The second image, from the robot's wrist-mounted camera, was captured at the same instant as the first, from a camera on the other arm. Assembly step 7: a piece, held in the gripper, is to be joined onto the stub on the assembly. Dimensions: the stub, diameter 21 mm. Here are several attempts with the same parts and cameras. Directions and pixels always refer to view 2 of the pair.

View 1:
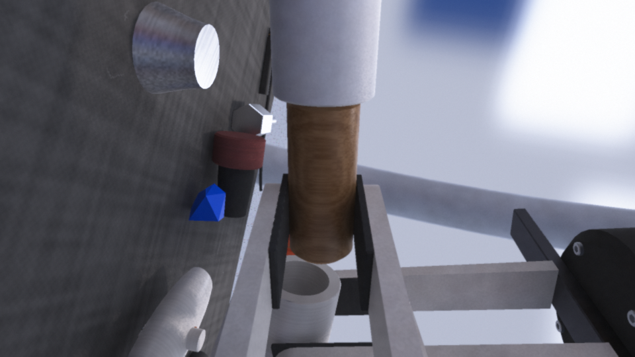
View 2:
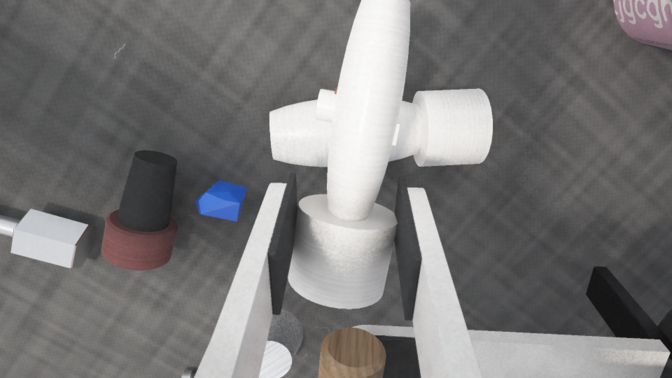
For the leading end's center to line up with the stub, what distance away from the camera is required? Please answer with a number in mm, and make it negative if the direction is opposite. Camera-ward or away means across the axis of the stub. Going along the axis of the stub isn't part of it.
-7.3
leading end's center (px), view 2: (335, 282)
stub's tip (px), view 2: (353, 346)
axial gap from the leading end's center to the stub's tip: 18.1 mm

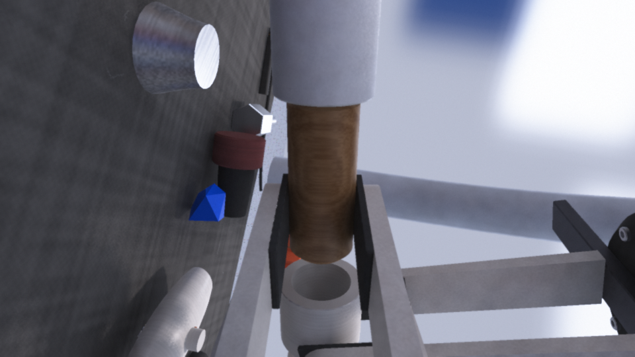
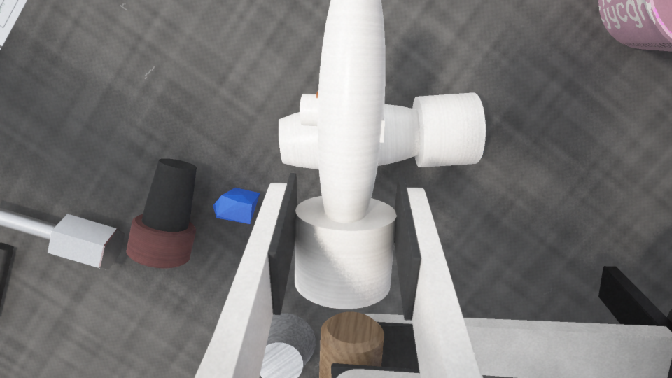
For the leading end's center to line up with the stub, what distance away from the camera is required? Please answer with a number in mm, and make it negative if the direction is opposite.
-0.2
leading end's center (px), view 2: (342, 282)
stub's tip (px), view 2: (352, 326)
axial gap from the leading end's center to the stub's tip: 16.2 mm

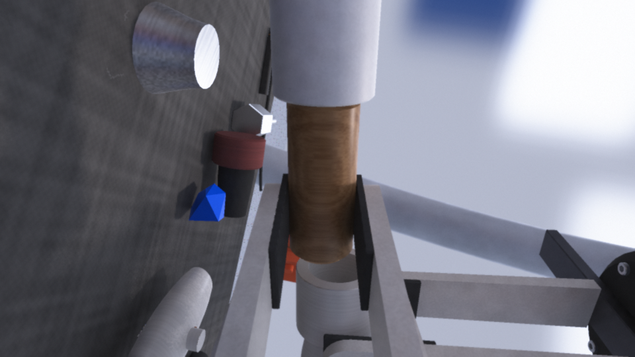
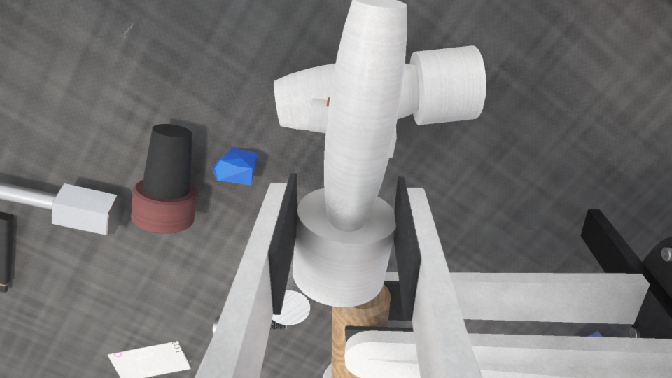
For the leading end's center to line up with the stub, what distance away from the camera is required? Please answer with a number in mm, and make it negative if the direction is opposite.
5.8
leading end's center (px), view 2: (338, 273)
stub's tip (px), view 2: (361, 291)
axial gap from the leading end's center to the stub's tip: 13.0 mm

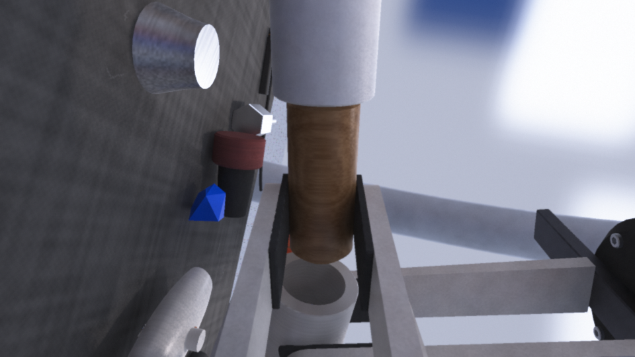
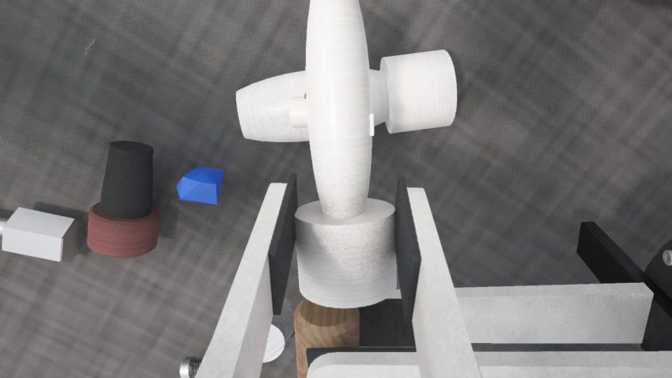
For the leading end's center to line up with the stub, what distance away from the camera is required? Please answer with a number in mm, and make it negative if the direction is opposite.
-1.7
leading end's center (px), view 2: (347, 284)
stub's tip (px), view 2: (326, 308)
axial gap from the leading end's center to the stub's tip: 7.7 mm
